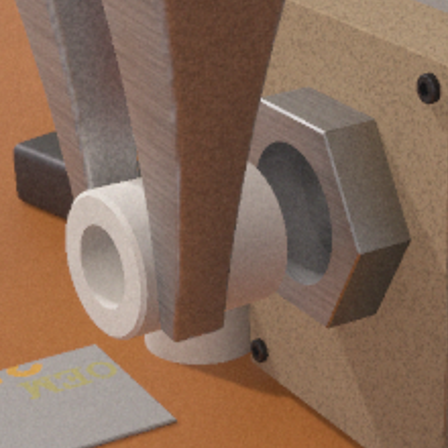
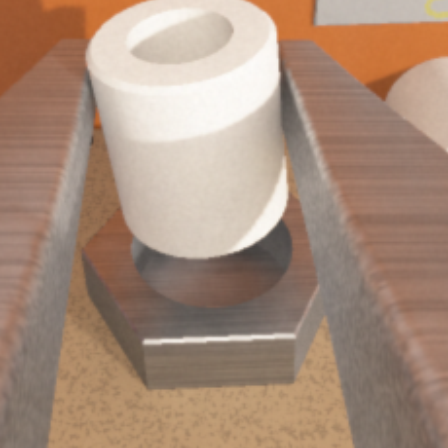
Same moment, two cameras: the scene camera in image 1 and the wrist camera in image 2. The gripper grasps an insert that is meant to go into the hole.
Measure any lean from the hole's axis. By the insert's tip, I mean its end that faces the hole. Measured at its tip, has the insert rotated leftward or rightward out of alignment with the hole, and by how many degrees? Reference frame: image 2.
Rightward, 5°

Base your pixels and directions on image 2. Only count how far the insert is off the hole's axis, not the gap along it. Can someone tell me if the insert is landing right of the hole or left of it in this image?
It's landing left of it.

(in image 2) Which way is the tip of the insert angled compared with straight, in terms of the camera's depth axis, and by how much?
Away from the camera, 2°

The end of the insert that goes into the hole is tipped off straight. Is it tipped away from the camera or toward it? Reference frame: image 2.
away
